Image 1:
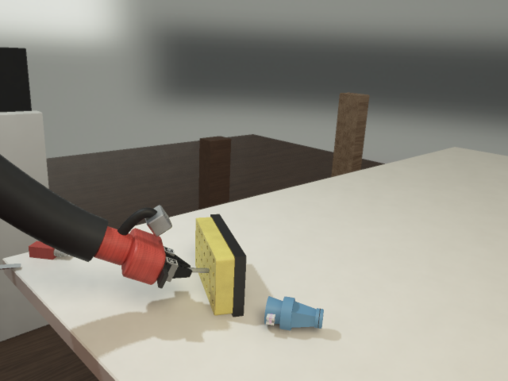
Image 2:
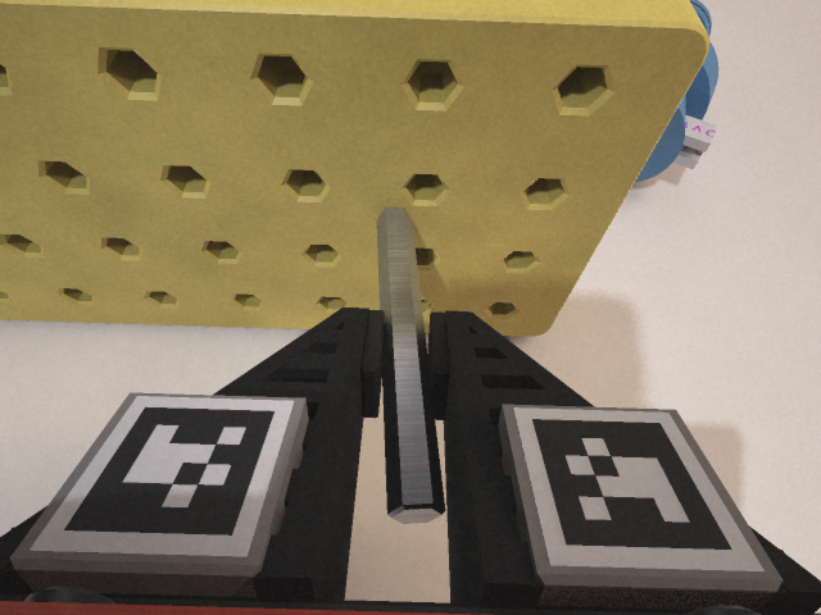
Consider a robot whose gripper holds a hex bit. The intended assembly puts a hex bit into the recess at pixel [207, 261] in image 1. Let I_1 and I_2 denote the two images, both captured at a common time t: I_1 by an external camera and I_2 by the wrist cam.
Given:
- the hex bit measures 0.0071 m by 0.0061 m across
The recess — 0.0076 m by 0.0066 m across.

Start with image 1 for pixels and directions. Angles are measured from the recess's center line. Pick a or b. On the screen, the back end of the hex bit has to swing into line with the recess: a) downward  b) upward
a
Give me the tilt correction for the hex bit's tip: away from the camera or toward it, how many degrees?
Toward the camera, 9°
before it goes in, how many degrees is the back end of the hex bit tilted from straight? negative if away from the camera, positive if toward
+9°
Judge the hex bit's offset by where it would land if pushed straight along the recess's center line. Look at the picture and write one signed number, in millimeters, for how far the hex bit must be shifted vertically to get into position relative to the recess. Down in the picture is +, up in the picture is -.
-13.8 mm
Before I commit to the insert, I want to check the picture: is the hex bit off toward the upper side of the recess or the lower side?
It's off toward the lower side in the picture.
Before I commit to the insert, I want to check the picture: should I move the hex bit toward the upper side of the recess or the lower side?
Move it toward the upper side in the picture.
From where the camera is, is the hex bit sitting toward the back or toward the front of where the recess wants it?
front
